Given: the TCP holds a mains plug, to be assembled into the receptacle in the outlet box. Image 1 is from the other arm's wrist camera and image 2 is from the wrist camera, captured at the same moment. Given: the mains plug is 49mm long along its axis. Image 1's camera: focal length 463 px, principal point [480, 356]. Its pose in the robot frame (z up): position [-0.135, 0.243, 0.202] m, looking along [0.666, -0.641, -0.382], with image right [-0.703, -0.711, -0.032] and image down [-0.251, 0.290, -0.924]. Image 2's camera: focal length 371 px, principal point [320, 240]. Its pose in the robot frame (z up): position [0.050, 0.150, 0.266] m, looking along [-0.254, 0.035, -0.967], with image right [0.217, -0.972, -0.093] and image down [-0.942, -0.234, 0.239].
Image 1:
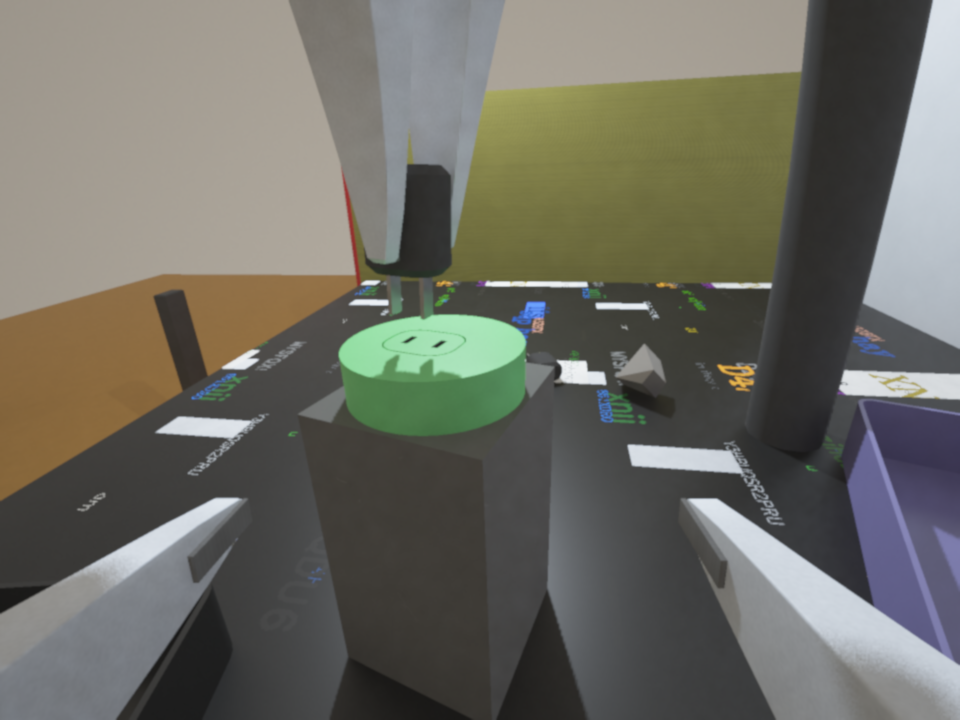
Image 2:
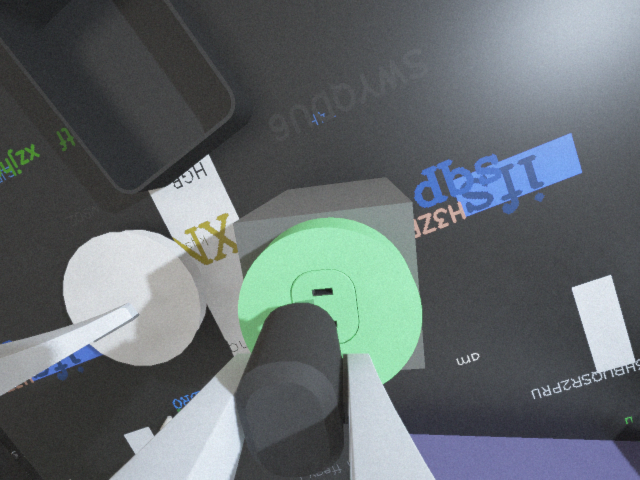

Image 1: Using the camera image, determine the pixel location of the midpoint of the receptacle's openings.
[424, 341]

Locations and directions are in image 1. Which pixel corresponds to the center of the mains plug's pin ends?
[411, 315]

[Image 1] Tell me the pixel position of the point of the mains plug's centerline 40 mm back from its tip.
[405, 194]

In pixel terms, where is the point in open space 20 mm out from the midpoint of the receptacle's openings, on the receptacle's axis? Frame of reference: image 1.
[419, 288]

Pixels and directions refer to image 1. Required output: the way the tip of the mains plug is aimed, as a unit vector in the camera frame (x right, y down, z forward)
[-0.01, 0.93, 0.36]

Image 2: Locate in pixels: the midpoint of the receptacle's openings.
[324, 308]

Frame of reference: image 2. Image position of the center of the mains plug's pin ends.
[308, 319]

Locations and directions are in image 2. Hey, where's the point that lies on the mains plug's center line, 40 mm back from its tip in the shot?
[293, 402]

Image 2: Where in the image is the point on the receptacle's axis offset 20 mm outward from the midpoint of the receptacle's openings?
[319, 335]

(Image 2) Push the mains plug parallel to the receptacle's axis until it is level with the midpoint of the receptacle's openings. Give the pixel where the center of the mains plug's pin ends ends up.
[311, 305]

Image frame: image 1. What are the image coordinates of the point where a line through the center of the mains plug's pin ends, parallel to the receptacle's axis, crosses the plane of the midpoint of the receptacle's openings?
[413, 345]

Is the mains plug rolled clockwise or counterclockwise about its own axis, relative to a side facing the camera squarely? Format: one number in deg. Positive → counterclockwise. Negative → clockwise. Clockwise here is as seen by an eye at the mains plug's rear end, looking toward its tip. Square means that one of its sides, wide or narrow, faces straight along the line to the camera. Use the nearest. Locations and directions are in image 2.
+19

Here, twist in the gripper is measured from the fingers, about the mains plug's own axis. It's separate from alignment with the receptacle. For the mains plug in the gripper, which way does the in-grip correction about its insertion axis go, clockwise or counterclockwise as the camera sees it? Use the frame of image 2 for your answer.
clockwise

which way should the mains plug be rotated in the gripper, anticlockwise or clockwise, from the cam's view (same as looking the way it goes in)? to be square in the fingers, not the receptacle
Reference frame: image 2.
clockwise

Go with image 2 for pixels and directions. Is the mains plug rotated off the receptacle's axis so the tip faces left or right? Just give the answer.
Left
